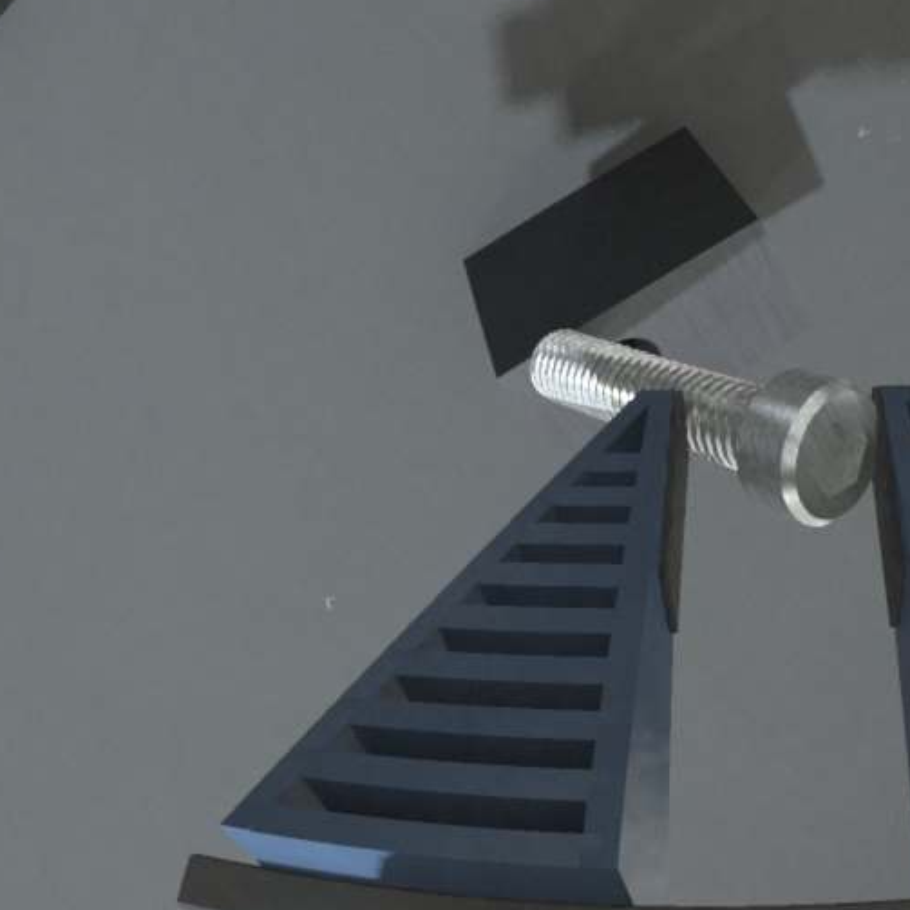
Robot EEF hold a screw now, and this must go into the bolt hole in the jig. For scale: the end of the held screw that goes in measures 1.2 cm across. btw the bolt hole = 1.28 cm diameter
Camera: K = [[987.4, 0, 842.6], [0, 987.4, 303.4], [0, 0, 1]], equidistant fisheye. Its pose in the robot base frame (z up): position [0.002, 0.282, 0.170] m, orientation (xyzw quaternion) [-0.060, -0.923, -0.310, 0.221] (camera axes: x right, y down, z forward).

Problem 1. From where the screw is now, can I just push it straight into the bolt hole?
No. Tilt the screw's rear end 28° left and 13° farther from the camera, pivoting on its tip. Shift the screw 10.7 mm right and 10.7 mm farther from the camera. Then slide it straight in.
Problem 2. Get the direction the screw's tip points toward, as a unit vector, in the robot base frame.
[0.42, 0.28, -0.86]
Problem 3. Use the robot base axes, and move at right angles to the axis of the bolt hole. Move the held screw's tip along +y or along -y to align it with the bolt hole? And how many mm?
8.5 mm +y
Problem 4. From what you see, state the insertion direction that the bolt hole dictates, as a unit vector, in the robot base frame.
[0.00, 0.00, -1.00]
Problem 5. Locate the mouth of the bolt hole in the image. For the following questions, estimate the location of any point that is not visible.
(628, 367)
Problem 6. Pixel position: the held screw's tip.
(558, 364)
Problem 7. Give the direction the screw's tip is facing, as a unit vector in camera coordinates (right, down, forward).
[-0.77, -0.14, 0.63]
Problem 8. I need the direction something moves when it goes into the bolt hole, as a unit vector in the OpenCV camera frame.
[-0.45, -0.55, 0.71]
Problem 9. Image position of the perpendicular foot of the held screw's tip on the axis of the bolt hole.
(635, 382)
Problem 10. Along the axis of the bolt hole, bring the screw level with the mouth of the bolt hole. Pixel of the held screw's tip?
(552, 348)
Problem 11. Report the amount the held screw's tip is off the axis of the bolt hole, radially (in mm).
15.1
